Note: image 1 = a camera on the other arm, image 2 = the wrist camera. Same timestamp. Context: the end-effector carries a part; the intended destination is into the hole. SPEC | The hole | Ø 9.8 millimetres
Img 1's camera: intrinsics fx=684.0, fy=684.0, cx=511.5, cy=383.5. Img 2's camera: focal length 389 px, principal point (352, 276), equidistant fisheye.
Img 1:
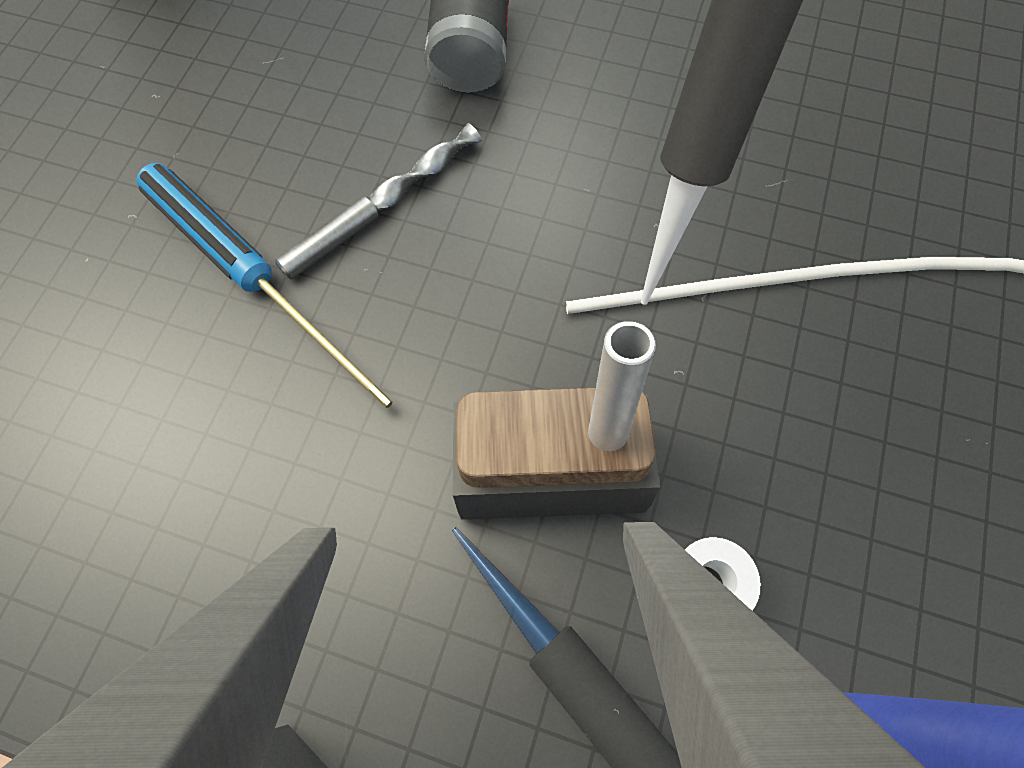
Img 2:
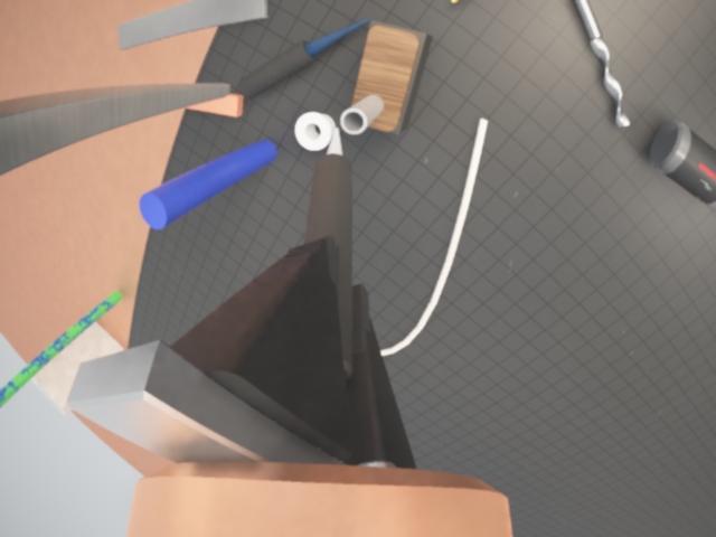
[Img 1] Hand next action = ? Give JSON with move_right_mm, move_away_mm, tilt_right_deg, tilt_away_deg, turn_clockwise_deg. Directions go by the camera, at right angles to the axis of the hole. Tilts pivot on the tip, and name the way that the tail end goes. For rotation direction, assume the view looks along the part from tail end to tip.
{"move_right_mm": -0.9, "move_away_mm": 2.5, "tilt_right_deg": -5, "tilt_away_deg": -18, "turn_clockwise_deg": 0}
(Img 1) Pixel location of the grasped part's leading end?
(644, 302)
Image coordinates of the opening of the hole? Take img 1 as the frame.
(630, 341)
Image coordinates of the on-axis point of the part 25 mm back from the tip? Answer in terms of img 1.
(681, 202)
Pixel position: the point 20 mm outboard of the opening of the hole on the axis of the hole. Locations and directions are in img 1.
(641, 294)
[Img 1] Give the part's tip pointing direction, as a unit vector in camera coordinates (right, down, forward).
[-0.15, 0.68, 0.72]
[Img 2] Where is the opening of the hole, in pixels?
(353, 121)
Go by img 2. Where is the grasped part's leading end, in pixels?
(336, 129)
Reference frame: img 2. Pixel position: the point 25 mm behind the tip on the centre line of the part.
(334, 158)
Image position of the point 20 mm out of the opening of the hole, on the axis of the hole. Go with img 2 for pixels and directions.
(343, 130)
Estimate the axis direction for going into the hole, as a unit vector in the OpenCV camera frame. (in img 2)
[0.22, -0.54, 0.81]
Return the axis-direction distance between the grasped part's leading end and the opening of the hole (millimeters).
21
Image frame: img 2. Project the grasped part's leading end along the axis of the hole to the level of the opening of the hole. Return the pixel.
(347, 120)
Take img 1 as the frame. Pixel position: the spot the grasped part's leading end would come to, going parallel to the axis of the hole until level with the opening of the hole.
(631, 351)
